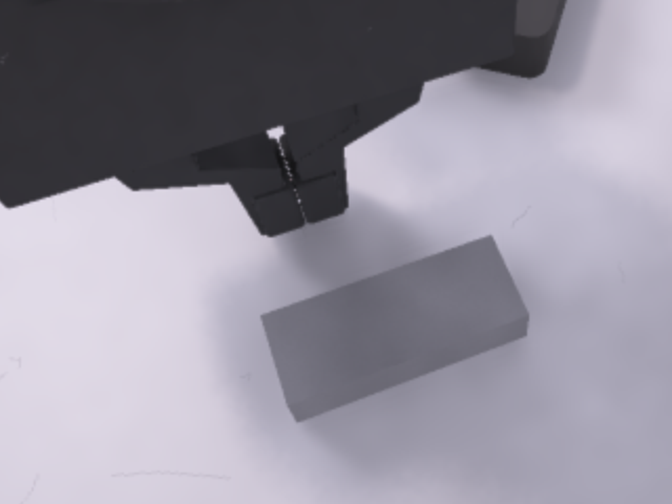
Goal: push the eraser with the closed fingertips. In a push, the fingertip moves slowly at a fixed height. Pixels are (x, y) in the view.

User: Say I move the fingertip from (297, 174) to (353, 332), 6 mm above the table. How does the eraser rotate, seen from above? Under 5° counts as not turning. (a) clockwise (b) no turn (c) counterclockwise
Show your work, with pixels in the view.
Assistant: In the view, it goes mostly down.
The center of mass is at (397, 326).
The push's line passes left of the center of mass.
Pushing down, left of the center of mass, turns it counterclockwise.
Answer: c
